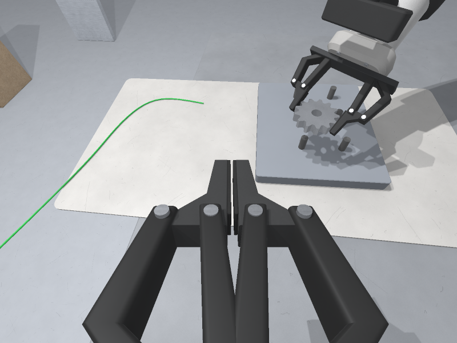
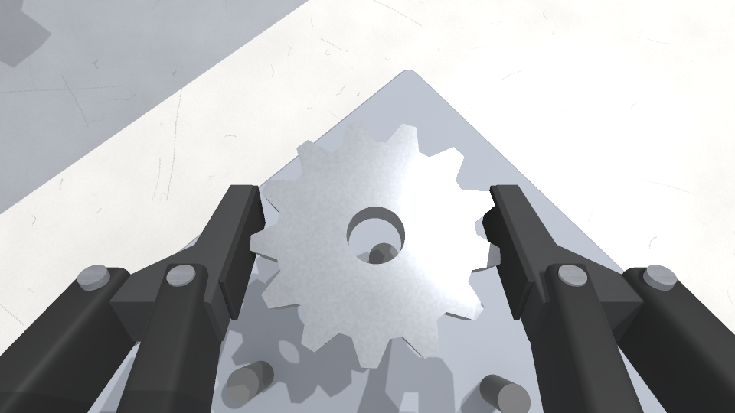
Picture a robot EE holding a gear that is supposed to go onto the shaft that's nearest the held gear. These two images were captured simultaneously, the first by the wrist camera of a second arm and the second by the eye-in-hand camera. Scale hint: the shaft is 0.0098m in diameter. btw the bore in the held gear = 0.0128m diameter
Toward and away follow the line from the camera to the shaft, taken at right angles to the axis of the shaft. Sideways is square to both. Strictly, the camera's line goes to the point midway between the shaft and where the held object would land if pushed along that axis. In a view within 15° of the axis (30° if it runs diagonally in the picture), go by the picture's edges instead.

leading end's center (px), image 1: (314, 119)
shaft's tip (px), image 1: (304, 137)
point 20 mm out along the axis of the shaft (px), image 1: (308, 127)
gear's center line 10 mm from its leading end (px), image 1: (316, 113)
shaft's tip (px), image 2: (383, 257)
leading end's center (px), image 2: (374, 243)
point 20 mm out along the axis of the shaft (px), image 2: (386, 247)
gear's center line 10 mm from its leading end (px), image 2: (375, 236)
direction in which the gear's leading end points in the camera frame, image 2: [0.00, 0.26, 0.97]
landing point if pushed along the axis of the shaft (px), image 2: (373, 262)
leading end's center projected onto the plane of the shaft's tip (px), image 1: (307, 138)
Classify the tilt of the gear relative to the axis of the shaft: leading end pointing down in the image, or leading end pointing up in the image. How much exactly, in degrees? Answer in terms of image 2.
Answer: 0°
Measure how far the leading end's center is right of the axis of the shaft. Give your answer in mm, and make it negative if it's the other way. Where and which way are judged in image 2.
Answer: -4
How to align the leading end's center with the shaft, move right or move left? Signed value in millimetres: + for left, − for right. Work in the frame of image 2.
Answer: -4
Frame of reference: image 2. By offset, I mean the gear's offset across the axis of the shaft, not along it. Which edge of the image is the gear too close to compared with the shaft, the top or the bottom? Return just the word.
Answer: bottom
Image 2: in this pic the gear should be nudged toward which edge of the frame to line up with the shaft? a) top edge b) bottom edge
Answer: a
